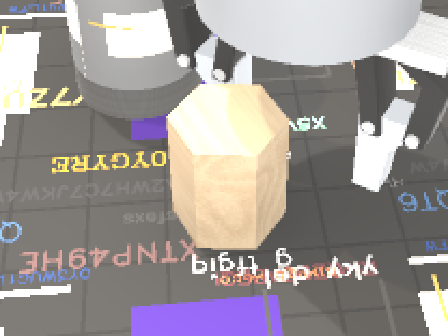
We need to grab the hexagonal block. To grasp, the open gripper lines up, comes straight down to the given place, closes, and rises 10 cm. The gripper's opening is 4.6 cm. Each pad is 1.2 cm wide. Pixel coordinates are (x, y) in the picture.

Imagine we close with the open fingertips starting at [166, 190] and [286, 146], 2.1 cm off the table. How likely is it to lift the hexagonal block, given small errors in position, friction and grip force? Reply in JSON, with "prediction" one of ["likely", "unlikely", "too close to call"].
{"prediction": "likely"}
